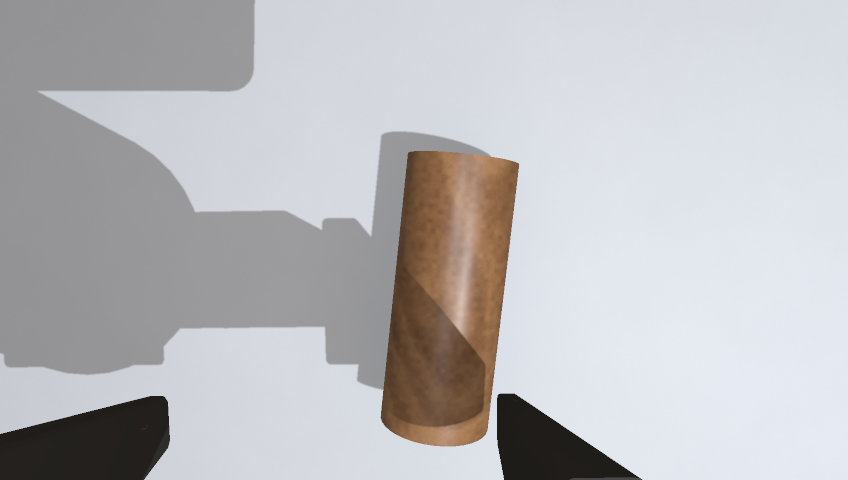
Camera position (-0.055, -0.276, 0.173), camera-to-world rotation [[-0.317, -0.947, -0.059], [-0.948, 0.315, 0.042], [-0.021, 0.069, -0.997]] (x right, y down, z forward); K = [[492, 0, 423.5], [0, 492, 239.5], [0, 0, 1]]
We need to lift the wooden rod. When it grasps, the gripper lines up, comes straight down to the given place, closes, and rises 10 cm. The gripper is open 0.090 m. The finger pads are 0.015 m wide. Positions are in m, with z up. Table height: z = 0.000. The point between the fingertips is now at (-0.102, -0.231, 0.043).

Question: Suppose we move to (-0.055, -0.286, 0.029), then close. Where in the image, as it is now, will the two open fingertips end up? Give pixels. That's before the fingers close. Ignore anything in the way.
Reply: (311, 197) and (621, 192)

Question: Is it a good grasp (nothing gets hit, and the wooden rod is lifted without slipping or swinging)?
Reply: No.

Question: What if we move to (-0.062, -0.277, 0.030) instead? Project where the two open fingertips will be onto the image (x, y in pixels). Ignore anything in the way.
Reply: (289, 227) and (600, 222)

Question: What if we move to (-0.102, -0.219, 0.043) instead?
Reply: (126, 435) and (452, 433)

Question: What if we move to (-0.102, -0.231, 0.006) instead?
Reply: (225, 375) and (483, 373)
